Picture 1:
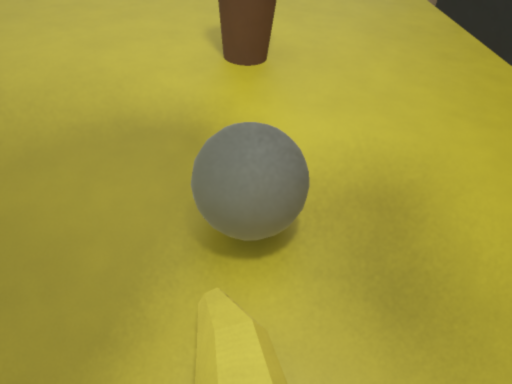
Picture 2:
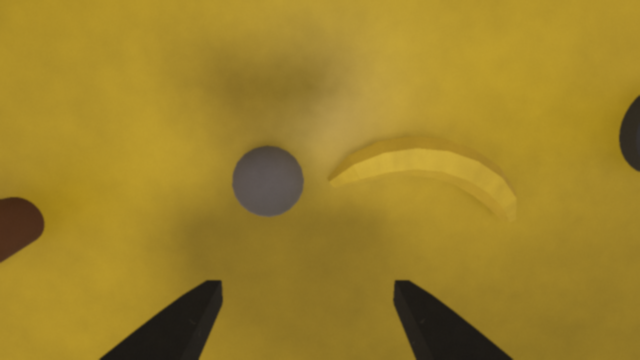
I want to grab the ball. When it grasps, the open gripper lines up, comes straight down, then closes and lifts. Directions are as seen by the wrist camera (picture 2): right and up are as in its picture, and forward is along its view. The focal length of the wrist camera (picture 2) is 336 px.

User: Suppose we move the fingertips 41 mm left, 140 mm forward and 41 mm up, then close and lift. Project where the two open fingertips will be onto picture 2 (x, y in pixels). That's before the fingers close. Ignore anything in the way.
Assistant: (222, 184) and (307, 185)

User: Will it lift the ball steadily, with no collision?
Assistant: Yes
